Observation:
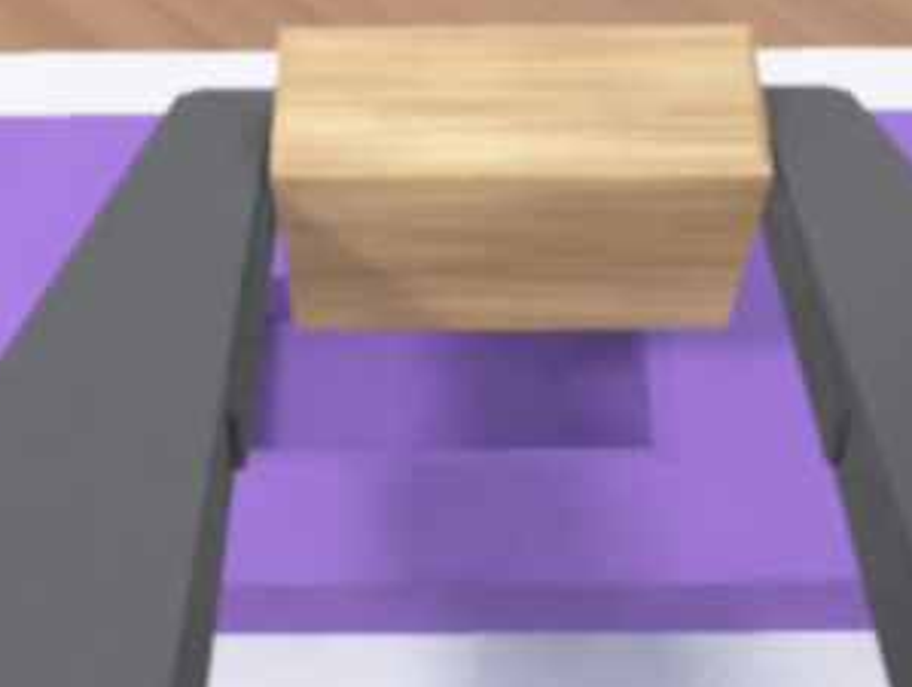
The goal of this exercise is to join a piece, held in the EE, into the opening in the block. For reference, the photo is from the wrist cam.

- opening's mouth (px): (432, 349)
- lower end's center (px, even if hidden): (507, 264)
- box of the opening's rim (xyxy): [208, 263, 656, 441]
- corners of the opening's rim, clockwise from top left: (220, 265), (642, 263), (656, 439), (208, 441)
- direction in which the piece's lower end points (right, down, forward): [0.00, 0.52, 0.85]
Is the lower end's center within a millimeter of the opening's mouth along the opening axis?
no
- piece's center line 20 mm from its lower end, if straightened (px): (517, 120)
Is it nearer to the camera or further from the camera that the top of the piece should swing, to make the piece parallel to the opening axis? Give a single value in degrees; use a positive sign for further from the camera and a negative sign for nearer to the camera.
0
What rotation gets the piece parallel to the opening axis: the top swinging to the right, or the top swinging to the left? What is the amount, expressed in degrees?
0 degrees
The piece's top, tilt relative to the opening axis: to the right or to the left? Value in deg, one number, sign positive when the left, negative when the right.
0
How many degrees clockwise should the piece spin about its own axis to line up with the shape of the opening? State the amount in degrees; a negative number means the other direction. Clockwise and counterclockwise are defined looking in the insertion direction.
0
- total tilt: 0 degrees
